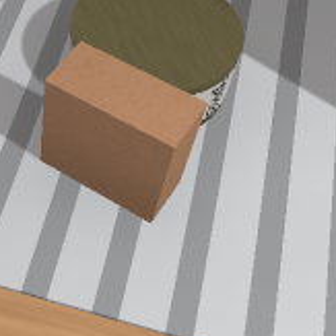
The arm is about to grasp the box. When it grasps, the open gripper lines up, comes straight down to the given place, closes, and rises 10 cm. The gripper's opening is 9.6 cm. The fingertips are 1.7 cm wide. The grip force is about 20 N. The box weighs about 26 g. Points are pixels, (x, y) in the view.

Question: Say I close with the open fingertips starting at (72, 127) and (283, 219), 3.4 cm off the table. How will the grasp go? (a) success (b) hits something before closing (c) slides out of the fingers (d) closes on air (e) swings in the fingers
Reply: b
